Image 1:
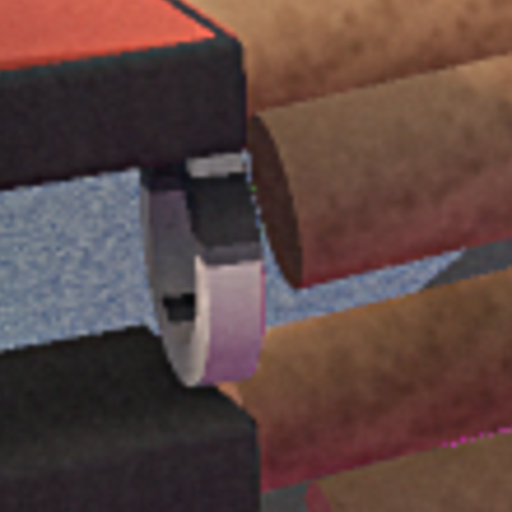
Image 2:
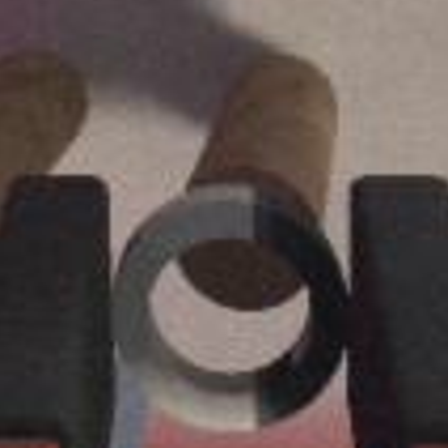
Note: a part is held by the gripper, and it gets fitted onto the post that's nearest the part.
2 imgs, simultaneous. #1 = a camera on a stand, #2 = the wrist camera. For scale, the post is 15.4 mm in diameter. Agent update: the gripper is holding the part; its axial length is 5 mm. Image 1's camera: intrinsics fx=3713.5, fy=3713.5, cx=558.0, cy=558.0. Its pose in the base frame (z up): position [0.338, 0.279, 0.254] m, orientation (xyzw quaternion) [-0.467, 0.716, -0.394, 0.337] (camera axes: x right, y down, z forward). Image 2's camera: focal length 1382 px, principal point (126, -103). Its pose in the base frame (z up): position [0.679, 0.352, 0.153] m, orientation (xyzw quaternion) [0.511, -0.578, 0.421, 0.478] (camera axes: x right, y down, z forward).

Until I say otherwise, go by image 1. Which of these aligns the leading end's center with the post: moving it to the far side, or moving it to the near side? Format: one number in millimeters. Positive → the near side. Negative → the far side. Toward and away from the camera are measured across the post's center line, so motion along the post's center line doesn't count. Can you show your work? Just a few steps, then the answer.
Image 1: leading end at (228, 243), post at (274, 202)
Image 2: leading end at (229, 296), post at (244, 239)
Let g be the gap along the axis, d the offset away from image 1's camera, and s the offset downward in image 1
s ≈ 2.4 mm
In image 1 it looks 4.5 mm out along the axis: 0.98 g + 0.2 d = 4.5
In image 2 it looks 5.7 mm out along the axis: 0.37 g - 0.73 d + 0.57 s = 5.7
Solving: g = 5.3 mm, d = -3.3 mm
Answer: -3.3

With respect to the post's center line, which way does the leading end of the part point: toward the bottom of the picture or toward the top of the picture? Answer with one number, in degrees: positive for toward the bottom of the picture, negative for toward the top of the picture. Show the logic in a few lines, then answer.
Leading end at (228, 243)
10 mm back along its center line: (112, 257)
If it were straight, that would be at (113, 270)
The difference has a component of 13.4 px toward the top of the picture
At about 12.11 px/mm, that's 13.4 / 12.11 = 1.1 mm
Its back end leans asin(1.1 / 10) = 6° that way, so its leading end points toward the bottom of the picture
Answer: 6

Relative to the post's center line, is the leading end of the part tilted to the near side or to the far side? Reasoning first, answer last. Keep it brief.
If it were straight, the part would be seen about 79° from end-on
It's seen about 76° from end-on
Its back end leans 79 - 76 = 3° to the near side, so its leading end points to the far side
Answer: far side

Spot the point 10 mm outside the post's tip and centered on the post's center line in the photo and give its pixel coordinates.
(161, 229)

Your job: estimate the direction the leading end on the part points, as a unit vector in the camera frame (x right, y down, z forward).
[0.94, -0.15, 0.31]

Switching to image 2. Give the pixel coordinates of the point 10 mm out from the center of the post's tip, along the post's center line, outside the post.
(234, 277)

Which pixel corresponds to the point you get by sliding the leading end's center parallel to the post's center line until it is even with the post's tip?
(235, 275)

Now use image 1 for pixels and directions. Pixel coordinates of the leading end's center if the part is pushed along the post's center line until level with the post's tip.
(288, 228)

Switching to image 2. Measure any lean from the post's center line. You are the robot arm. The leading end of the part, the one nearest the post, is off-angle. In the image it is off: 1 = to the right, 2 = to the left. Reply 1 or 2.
2

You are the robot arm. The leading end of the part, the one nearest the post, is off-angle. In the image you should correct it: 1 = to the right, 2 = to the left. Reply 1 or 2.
1
